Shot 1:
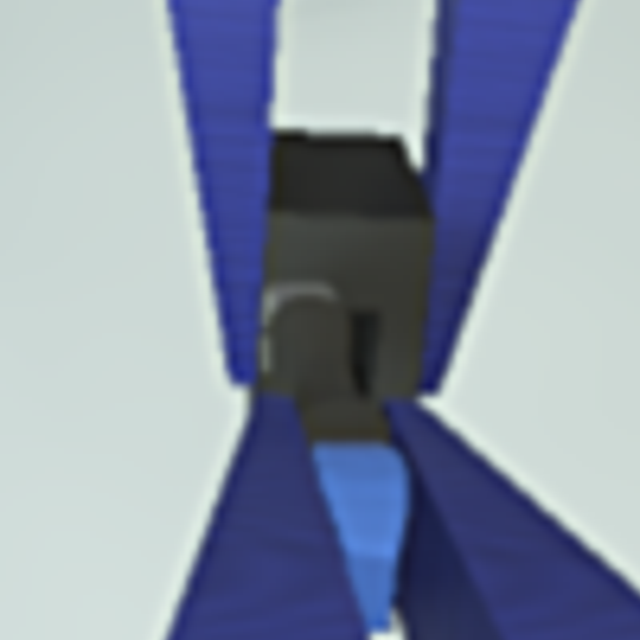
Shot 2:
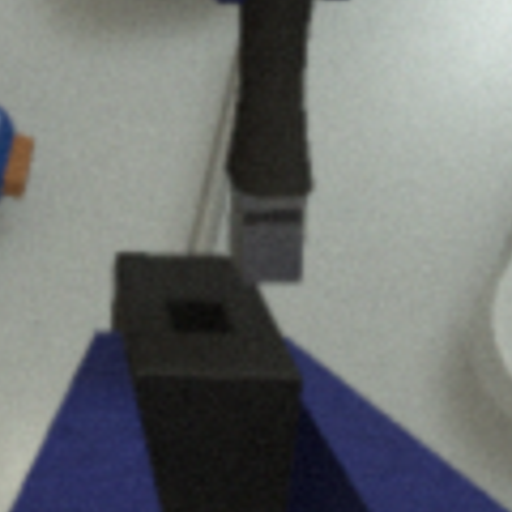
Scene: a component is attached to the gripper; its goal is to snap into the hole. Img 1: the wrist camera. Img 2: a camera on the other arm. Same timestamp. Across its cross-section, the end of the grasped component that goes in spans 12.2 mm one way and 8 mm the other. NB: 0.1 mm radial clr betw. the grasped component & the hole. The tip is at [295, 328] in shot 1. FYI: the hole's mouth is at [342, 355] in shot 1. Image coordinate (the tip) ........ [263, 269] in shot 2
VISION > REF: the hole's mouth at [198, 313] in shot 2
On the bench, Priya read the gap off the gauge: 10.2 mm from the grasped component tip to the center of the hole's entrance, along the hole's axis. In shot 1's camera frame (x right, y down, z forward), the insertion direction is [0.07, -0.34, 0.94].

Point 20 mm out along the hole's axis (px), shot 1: [352, 414]
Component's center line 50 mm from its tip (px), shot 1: [345, 509]
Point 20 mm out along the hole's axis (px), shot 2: [210, 184]
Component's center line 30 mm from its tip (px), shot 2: [272, 51]
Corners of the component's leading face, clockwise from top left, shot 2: [229, 255], [282, 254], [299, 283], [243, 285]
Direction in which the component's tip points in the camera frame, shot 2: [0.04, 0.93, 0.37]
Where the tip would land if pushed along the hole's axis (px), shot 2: [256, 335]
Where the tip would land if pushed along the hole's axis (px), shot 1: [292, 301]

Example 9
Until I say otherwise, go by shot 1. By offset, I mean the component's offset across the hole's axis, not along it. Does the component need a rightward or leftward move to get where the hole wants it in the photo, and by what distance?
Rightward, 5.7 mm

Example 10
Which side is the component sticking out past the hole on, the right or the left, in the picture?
left

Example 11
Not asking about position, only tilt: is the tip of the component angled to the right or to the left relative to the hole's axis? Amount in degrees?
Left, 4°

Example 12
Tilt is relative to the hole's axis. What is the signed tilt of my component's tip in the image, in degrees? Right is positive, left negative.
-4°

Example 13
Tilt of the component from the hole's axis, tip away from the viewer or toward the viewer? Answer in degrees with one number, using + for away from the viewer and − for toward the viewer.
-1

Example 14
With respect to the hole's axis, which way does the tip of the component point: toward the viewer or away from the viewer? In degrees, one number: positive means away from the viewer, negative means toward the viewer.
-1

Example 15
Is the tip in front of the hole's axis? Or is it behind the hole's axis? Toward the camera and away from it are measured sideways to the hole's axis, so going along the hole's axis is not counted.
In front

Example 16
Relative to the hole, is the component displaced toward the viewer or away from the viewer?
Toward the viewer

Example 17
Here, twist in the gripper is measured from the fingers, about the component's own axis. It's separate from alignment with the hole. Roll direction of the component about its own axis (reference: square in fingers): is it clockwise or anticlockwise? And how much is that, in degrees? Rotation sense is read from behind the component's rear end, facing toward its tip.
0°
